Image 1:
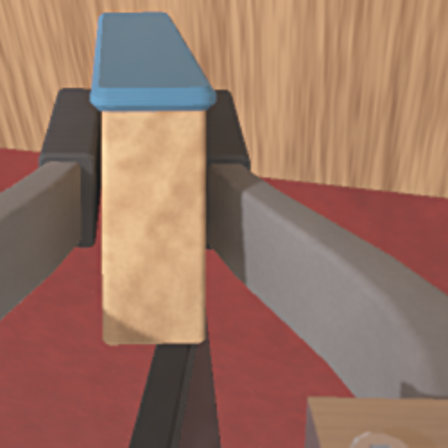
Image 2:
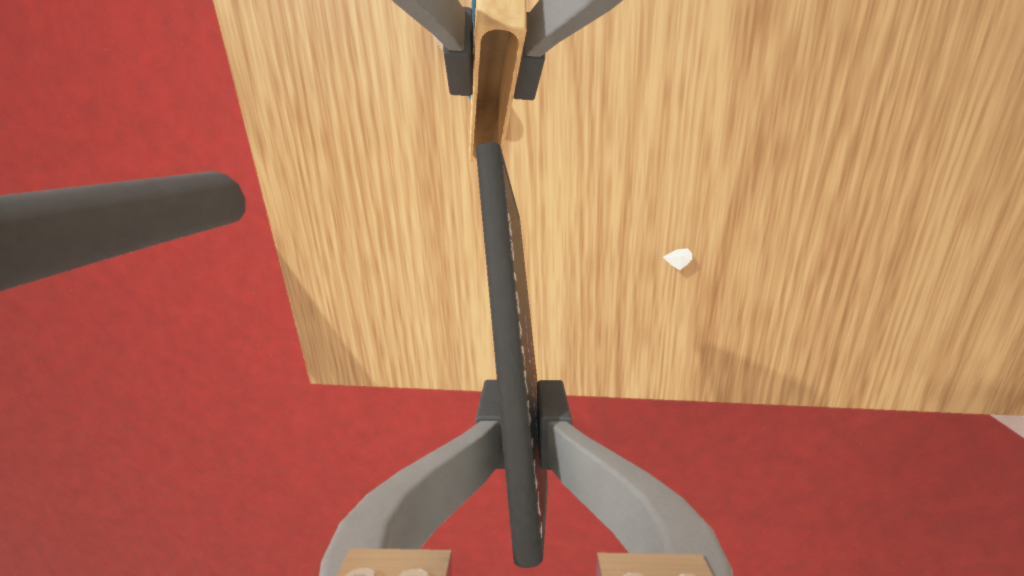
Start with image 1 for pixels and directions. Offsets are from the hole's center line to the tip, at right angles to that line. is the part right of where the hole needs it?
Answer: yes
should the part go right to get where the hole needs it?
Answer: no
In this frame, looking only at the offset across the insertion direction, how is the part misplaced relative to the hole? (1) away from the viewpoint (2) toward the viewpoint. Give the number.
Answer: 1
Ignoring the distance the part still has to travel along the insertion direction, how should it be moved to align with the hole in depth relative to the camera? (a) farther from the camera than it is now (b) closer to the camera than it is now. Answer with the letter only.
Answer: b
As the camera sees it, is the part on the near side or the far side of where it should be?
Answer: the far side
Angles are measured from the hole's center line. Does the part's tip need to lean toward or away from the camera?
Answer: It needs to lean away from the camera.
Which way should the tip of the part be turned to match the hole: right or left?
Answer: Right
